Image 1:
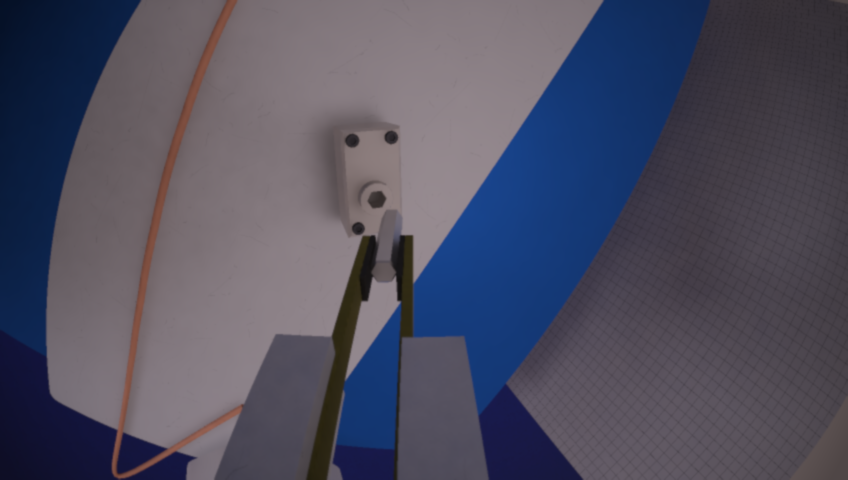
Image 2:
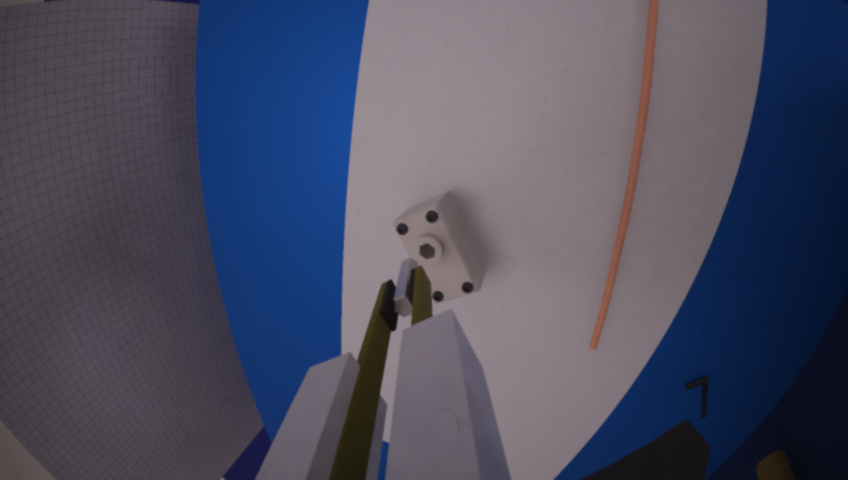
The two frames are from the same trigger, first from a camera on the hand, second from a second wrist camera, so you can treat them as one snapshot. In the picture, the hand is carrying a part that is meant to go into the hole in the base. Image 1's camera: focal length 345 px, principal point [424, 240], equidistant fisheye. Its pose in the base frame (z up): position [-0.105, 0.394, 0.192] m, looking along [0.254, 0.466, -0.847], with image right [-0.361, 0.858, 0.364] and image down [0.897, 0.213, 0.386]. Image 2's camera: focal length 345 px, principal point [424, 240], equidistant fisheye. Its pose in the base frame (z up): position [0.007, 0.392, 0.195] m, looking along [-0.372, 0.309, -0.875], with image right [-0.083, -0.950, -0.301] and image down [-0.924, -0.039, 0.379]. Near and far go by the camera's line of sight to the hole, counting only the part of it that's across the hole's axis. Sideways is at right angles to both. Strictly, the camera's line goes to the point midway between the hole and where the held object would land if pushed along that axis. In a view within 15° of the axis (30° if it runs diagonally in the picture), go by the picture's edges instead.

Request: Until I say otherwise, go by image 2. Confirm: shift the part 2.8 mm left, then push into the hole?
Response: Not yet. That move goes the wrong way. Tilt the part's back end 9.1° left and 17.8° farther from the camera, pivoting on its leading end. Move the part 2.8 mm right. Then slide it straight in.
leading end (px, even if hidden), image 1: [392, 217]
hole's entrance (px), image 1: [377, 199]
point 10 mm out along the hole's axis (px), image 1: [382, 205]
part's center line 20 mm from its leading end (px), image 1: [389, 235]
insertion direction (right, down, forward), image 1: [-0.36, -0.39, 0.85]
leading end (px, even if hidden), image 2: [409, 266]
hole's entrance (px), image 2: [427, 251]
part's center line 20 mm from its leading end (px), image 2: [407, 279]
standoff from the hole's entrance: 21.8 mm
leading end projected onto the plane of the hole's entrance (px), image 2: [422, 248]
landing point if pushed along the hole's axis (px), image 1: [380, 203]
